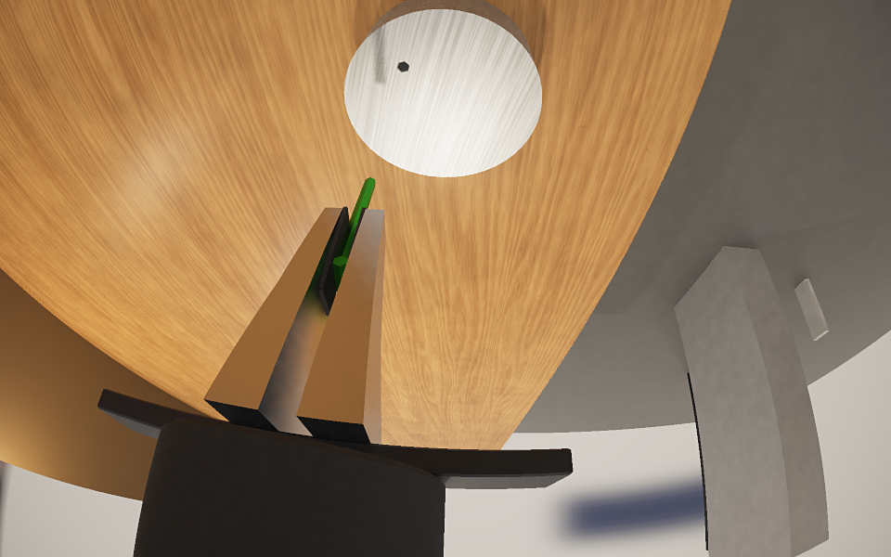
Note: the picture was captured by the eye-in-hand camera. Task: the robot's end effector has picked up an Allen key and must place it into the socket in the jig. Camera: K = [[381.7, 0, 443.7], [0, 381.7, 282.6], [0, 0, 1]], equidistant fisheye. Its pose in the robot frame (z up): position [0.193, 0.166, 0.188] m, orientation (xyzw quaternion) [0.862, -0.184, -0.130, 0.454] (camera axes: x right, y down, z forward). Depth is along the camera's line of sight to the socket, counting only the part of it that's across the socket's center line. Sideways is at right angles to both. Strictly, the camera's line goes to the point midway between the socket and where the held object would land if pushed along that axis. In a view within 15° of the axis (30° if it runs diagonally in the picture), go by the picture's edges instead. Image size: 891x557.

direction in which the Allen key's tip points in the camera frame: [-0.01, -0.65, 0.76]

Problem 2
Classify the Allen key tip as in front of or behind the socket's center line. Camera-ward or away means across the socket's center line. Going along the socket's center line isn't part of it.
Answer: behind

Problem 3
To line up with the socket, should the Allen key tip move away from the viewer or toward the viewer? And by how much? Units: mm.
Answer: 36.5 mm toward

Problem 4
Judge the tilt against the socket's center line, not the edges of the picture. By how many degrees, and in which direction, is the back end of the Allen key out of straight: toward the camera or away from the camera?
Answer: 16°, toward the camera

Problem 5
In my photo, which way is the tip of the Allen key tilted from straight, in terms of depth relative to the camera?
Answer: Away from the camera

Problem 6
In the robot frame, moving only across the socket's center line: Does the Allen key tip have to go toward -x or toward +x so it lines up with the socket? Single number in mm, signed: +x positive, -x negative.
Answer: +25.0
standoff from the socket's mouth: 37.8 mm

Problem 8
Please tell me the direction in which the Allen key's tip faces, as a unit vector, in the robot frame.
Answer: [-0.18, -0.22, -0.96]
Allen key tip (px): (370, 182)

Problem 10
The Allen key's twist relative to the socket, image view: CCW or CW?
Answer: CCW

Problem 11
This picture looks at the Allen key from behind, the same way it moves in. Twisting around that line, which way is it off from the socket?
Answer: Counterclockwise.
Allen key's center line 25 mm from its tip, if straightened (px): (358, 226)

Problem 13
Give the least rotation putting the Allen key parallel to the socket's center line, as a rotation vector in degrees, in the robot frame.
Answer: [13, -10, 0]
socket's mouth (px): (403, 67)
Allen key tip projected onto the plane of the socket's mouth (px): (385, 131)
